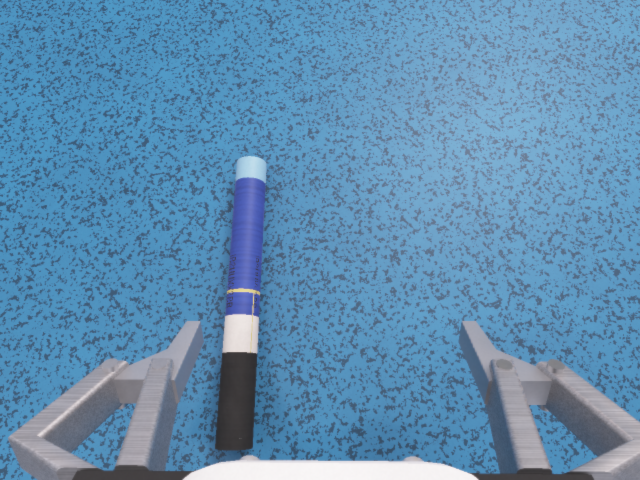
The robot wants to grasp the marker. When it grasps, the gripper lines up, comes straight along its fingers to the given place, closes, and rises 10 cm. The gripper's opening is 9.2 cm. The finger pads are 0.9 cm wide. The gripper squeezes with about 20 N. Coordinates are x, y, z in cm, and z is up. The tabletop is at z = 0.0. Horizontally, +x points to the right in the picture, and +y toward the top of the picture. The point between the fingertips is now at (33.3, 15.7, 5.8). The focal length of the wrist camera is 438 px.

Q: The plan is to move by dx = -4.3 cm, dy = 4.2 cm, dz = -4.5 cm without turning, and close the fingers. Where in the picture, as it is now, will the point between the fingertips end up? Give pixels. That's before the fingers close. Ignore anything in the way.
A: (241, 258)

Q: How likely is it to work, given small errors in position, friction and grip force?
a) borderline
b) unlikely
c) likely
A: c

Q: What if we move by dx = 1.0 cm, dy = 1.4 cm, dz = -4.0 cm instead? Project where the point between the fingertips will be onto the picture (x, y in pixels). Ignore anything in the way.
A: (352, 312)

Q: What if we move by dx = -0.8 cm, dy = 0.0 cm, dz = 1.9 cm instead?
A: (304, 323)

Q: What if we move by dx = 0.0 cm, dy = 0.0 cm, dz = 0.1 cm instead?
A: (330, 331)

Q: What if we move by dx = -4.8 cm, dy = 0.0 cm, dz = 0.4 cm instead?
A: (192, 331)

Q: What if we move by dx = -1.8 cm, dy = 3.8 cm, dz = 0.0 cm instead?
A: (282, 232)

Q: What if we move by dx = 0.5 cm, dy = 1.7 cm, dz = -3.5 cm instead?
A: (340, 303)

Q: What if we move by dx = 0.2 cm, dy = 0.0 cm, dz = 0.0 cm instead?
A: (337, 332)

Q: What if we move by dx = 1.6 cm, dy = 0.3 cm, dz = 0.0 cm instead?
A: (374, 322)
